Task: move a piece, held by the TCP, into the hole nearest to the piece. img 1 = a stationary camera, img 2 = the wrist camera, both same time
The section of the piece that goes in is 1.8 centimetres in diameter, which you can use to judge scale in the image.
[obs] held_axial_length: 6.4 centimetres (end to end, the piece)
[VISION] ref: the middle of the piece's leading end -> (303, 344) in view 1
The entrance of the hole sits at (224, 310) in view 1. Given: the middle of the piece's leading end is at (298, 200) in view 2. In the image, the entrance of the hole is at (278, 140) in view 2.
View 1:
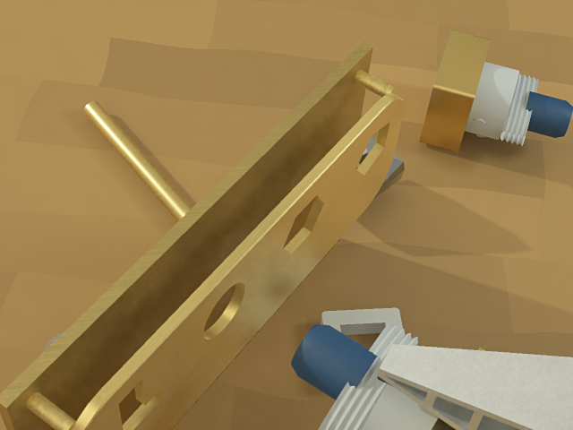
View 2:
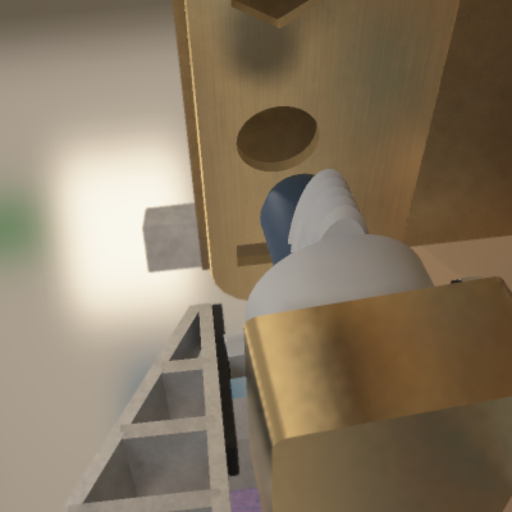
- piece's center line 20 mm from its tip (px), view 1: (360, 379)
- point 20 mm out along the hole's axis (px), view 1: (277, 346)
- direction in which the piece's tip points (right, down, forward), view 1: [-0.84, -0.49, 0.23]
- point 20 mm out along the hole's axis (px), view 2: (292, 198)
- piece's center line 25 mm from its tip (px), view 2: (330, 287)
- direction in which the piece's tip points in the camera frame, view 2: [-0.18, -0.69, 0.70]
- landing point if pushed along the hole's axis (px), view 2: (278, 123)
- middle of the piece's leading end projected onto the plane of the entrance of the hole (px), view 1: (235, 299)
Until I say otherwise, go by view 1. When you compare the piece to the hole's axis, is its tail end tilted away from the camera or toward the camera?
away
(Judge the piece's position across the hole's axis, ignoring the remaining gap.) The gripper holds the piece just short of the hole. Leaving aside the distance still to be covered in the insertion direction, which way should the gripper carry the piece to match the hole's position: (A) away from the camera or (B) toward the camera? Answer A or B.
B
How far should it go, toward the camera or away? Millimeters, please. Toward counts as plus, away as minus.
+2.4 mm
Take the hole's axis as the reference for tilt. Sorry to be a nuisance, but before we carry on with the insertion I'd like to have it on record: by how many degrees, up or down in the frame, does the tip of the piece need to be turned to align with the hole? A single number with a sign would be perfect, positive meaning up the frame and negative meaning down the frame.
+2°
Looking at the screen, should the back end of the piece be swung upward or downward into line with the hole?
downward
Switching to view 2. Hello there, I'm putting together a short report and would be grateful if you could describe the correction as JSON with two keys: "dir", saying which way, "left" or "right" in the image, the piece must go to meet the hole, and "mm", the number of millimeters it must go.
{"dir": "left", "mm": 1.1}
